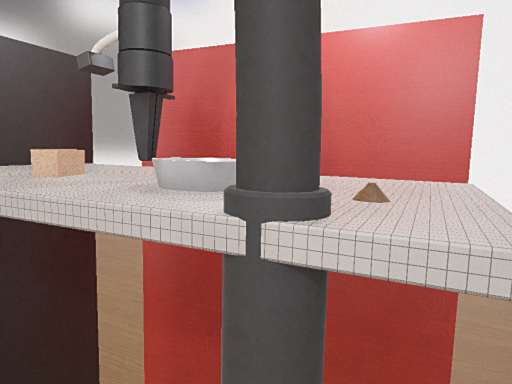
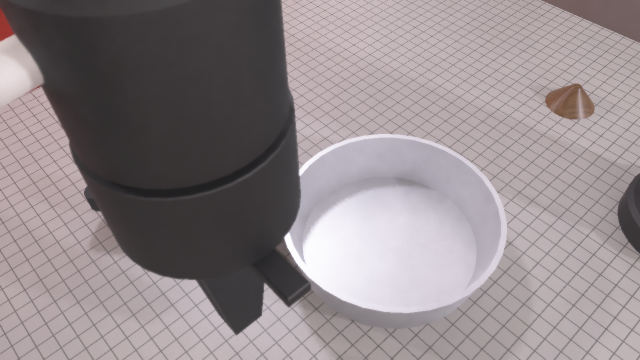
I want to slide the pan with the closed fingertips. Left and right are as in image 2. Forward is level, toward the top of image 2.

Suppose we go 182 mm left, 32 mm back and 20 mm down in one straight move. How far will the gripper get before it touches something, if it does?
All the way
